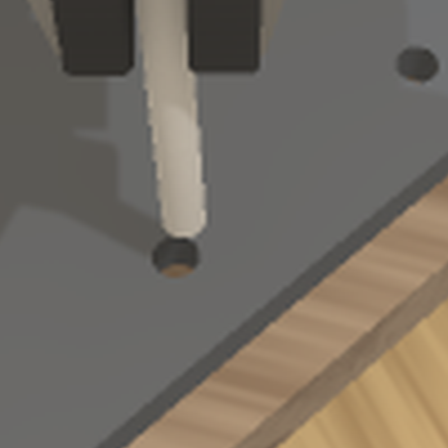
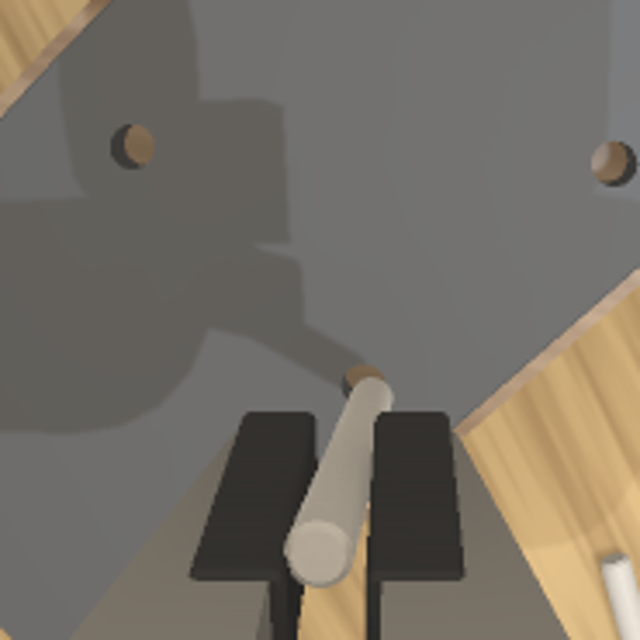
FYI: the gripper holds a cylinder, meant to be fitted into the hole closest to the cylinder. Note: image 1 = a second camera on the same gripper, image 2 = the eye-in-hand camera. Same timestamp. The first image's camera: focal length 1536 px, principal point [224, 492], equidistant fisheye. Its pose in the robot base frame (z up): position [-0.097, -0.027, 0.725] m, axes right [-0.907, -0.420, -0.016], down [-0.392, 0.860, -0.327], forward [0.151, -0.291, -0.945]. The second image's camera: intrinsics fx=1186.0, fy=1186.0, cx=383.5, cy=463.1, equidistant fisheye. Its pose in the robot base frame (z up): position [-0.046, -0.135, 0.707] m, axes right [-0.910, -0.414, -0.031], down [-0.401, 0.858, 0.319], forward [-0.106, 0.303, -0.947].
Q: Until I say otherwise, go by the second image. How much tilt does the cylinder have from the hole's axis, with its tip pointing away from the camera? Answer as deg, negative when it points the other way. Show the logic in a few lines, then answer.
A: If it were straight, the cylinder would be seen about 16° from end-on
It's seen about 11° from end-on
Its rear end leans 16 - 11 = 5° towards the camera, so its tip points away from the camera
=> 5

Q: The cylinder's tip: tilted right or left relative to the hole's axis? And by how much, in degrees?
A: Right, 2 degrees

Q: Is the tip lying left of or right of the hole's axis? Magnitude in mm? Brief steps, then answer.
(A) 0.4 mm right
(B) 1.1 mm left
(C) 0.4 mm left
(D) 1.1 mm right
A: Tip at [371, 397], hole at [363, 386]
Gap along the axis ≈ 6.9 mm
Pushed straight in, it lands at [374, 381]
Its miss has a component of 9.5 px right
Scale that way ≈ 8.36 px/mm
Offset = 9.5 / 8.36 = 1.1 mm
=> D
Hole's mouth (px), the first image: [175, 256]
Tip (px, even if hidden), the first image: [184, 223]
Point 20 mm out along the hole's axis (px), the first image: [167, 166]
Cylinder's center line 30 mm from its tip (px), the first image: [166, 45]
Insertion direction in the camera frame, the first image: [0.02, 0.33, 0.94]
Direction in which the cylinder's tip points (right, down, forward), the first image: [0.04, 0.41, 0.91]
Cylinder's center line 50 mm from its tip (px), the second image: [330, 519]
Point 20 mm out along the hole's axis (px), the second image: [354, 436]
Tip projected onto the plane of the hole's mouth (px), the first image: [186, 252]

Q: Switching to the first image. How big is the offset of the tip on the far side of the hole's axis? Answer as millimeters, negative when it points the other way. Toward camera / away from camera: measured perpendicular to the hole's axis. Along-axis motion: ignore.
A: 0.5
